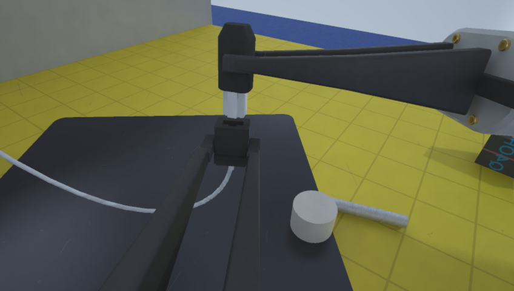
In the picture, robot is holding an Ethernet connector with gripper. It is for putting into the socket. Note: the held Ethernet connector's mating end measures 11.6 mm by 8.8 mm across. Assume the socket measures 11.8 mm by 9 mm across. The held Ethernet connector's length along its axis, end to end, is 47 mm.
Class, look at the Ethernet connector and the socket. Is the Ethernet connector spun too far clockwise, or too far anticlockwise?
clockwise
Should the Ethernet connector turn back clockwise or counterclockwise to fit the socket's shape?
counterclockwise
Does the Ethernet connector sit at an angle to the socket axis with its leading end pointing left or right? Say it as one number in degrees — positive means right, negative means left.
1
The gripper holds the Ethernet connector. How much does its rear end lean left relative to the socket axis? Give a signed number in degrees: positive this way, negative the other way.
1
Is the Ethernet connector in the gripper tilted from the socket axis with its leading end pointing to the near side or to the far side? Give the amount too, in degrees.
Far side, 6°
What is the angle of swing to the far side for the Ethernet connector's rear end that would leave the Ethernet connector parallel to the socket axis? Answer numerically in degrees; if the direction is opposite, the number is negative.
6
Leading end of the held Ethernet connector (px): (234,114)
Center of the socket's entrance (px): (233,122)
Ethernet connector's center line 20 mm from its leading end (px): (235,79)
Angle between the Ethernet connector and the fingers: 90°
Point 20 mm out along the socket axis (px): (234,87)
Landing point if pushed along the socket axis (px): (234,123)
